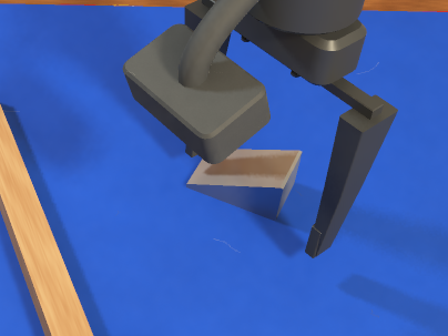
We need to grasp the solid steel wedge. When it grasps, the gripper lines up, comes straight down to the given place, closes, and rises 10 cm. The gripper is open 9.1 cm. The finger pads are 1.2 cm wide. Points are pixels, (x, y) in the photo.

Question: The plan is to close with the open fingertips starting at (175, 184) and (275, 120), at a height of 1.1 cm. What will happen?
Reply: It slips out of the fingers as they lift.
